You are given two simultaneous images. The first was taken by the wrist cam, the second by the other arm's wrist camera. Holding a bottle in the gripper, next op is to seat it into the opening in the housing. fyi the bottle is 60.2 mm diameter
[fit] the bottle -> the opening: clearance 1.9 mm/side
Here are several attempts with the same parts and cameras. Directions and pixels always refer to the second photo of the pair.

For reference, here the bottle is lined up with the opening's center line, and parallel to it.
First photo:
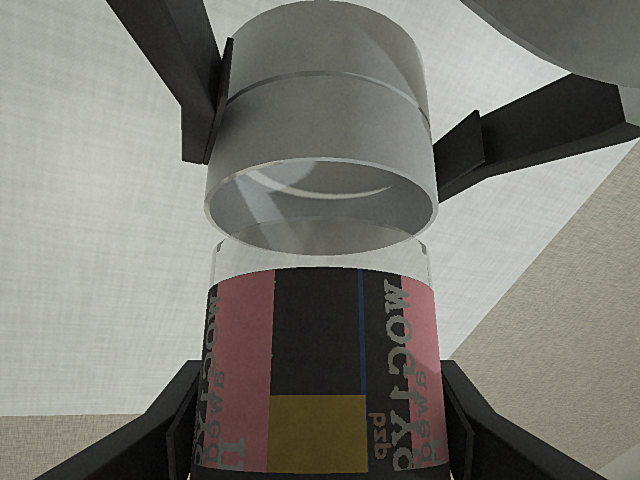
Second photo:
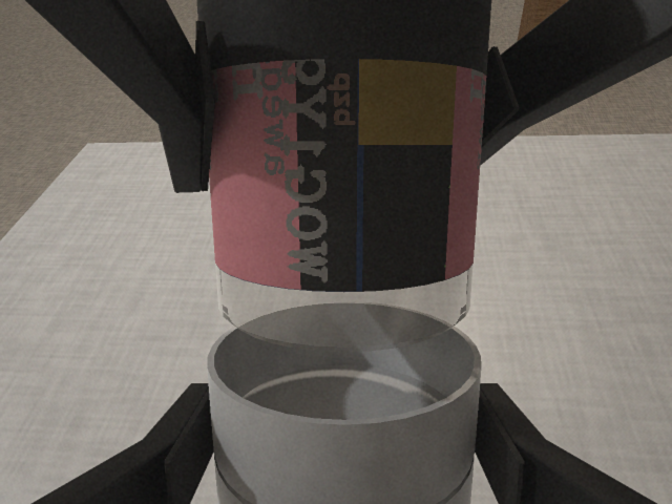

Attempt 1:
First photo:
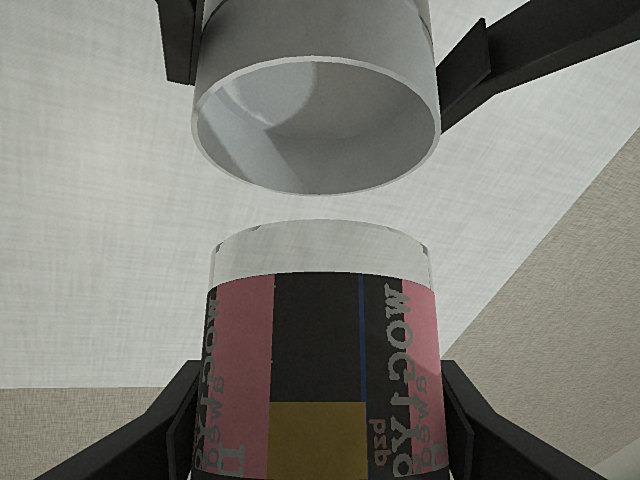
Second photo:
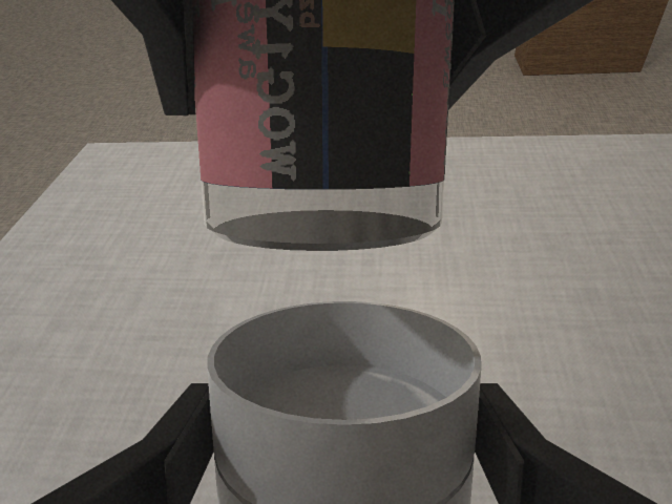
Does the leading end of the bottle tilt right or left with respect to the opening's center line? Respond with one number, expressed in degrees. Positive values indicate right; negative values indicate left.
0
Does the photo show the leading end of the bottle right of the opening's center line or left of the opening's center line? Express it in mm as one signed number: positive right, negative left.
-4.9
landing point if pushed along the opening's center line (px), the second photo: (325, 328)
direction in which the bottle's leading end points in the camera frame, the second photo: [0.00, 0.97, 0.24]
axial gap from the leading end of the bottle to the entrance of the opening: 28.9 mm

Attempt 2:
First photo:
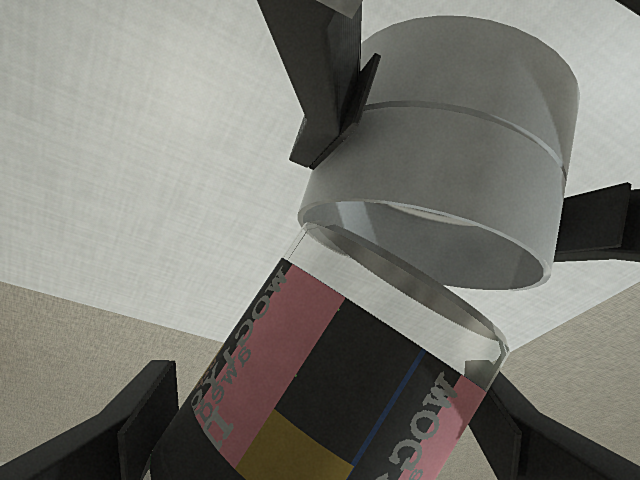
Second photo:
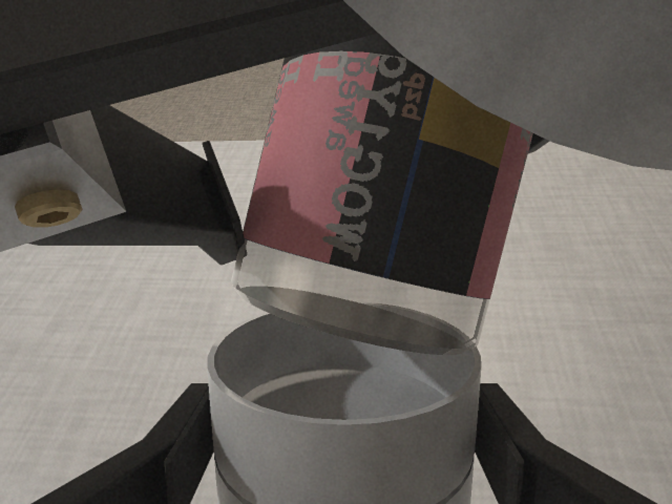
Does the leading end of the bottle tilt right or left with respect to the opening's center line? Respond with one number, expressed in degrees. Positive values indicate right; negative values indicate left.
-14
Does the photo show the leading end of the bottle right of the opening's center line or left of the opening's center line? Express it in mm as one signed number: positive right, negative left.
1.9
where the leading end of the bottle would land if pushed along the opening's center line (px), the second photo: (352, 349)
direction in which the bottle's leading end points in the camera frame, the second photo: [-0.24, 0.97, 0.03]
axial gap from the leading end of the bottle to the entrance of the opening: 9.0 mm
